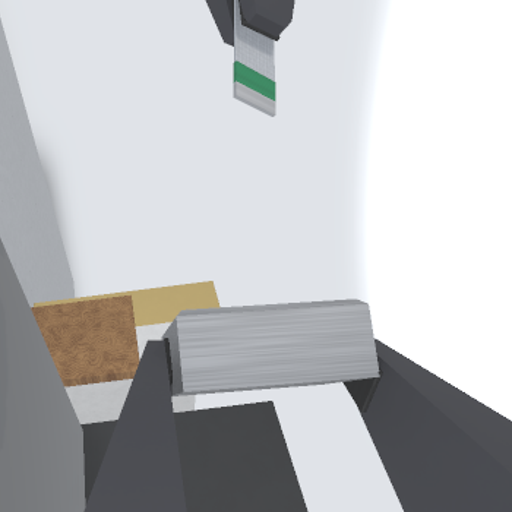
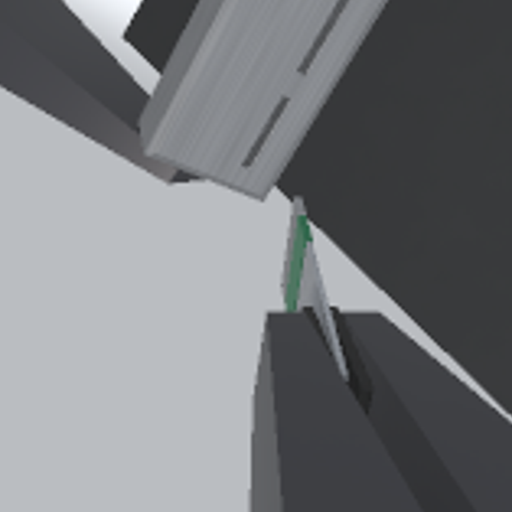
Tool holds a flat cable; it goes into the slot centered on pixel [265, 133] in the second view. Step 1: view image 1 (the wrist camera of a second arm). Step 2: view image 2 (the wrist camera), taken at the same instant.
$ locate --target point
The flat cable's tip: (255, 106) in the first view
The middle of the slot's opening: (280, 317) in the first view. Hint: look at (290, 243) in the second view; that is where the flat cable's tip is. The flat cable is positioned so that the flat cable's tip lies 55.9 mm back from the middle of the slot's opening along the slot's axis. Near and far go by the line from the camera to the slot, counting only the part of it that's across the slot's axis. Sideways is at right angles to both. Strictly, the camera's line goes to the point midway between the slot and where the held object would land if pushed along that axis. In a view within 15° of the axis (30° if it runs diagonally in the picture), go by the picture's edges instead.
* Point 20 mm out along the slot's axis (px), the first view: (271, 248)
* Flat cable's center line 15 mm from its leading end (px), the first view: (254, 56)
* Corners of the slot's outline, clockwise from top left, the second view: (282, 96), (290, 100), (249, 169), (242, 166)
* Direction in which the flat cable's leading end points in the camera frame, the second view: [0.09, -0.63, 0.77]
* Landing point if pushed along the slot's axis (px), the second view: (229, 96)
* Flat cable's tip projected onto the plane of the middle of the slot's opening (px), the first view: (281, 310)
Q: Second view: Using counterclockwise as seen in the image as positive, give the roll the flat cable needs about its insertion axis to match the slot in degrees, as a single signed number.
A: -25
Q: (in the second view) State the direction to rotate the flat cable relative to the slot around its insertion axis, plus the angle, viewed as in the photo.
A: clockwise, 25°
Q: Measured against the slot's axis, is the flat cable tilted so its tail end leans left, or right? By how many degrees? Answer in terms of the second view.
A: 5° left
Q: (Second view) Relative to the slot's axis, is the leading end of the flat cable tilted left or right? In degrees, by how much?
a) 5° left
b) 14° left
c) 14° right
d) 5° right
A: d
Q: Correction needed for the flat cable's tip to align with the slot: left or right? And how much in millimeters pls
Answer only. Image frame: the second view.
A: 3.2 mm right
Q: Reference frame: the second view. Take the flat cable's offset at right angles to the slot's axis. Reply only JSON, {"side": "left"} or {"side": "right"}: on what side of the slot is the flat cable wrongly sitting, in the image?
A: {"side": "left"}
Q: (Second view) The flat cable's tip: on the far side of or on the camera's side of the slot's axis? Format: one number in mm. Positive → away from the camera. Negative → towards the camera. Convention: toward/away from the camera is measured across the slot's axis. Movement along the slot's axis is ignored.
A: -9.9
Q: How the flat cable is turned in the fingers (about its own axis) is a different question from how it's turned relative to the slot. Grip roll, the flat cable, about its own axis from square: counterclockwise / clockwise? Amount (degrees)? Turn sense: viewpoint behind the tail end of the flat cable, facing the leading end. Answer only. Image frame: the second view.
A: 2° counterclockwise
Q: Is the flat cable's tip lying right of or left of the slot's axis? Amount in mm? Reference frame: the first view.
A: 0.4 mm right
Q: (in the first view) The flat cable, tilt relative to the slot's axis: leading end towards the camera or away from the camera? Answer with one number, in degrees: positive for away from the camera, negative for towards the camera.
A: -2
